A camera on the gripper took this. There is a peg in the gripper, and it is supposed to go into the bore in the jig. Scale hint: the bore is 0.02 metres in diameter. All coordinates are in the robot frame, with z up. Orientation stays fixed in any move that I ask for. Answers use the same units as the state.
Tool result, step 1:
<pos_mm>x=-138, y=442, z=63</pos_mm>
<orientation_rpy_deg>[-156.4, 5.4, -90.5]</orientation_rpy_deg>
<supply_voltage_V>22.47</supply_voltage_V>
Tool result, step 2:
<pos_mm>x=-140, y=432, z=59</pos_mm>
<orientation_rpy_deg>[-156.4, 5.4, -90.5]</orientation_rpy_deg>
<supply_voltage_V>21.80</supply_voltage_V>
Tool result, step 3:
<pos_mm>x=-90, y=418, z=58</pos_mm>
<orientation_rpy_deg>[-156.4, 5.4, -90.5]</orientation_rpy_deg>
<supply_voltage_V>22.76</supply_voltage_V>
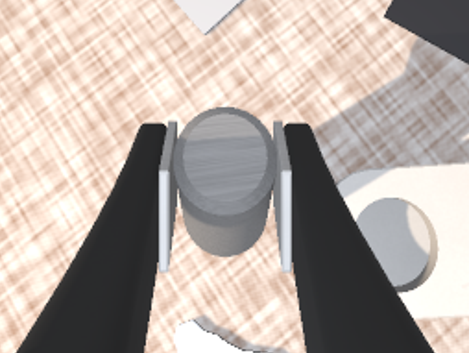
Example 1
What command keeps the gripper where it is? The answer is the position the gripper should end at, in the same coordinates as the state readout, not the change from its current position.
x=-90, y=418, z=58

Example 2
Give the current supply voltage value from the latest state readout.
22.76 V
